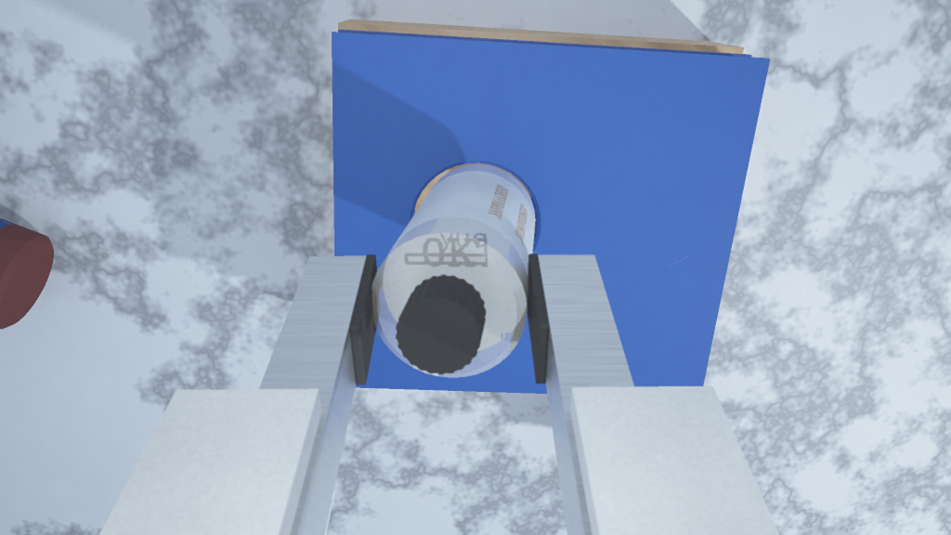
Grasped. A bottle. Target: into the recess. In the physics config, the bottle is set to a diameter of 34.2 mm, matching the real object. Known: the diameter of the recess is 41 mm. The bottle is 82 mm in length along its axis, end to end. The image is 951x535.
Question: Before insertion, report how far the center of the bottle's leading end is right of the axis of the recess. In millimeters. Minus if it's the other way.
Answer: 1.5

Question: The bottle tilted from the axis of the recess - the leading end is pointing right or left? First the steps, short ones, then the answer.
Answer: Leading end at (479, 218)
50 mm back along its center line: (458, 277)
If it were straight, that would be at (488, 280)
The difference has a component of 29.3 px left
At about 4.16 px/mm, that's 29.3 / 4.16 = 7.0 mm
Its rear end leans asin(7.0 / 50) = 8° that way, so its leading end points right
Answer: Right

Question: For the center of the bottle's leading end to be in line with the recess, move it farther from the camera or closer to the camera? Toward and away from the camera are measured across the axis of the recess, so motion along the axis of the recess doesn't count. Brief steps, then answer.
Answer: Leading end at (479, 218), recess at (475, 225)
Gap along the axis ≈ 12.6 mm
Pushed straight in, it lands at (477, 206)
Its miss has a component of 18.8 px closer to the camera
Scale that way ≈ 2.94 px/mm
Offset = 18.8 / 2.94 = 6.4 mm
Answer: Farther

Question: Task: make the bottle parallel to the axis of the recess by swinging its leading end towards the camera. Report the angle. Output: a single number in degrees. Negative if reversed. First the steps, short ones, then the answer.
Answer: Leading end at (479, 218)
50 mm back along its center line: (458, 277)
If it were straight, that would be at (488, 280)
The difference has a component of 6.2 px closer to the camera
At about 3.84 px/mm, that's 6.2 / 3.84 = 1.6 mm
Its rear end leans asin(1.6 / 50) = 2° that way, so its leading end points farther from the camera
Answer: 2

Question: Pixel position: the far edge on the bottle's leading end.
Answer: (485, 264)

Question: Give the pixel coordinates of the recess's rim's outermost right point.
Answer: (537, 217)

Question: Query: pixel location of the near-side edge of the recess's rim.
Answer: (467, 164)

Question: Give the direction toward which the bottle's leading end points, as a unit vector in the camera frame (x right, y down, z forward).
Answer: [0.11, -0.35, 0.93]
